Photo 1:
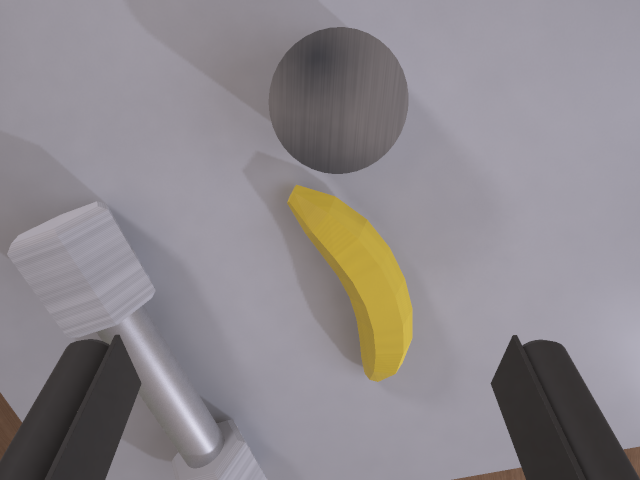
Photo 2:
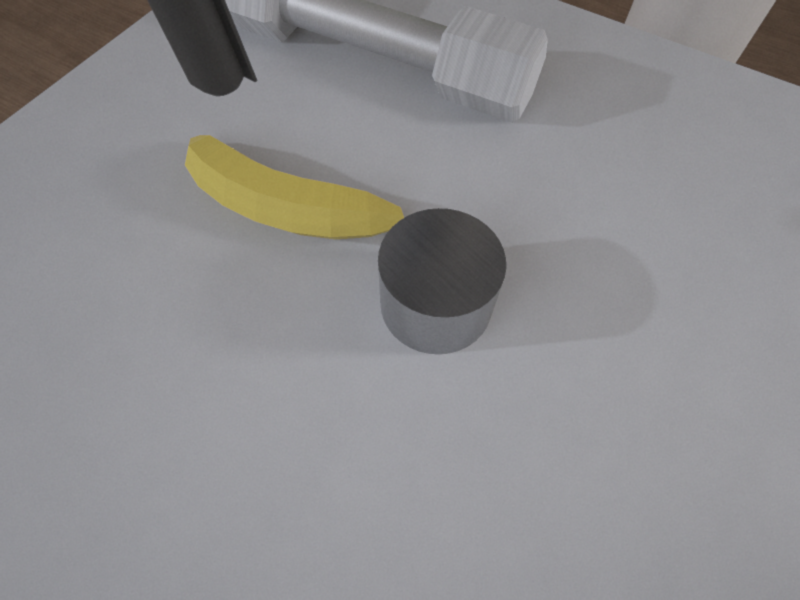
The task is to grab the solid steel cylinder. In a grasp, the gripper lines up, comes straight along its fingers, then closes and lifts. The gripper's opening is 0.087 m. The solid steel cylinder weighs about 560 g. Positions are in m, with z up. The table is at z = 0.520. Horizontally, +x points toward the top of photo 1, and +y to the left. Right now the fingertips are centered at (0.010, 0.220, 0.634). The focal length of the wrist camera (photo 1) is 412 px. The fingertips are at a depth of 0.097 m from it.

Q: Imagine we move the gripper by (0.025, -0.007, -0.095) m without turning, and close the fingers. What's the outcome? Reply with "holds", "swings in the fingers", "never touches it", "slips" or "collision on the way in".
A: slips

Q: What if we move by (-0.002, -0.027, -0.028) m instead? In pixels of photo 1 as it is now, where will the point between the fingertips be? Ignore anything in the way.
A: (407, 302)

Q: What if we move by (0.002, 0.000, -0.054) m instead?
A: (316, 255)
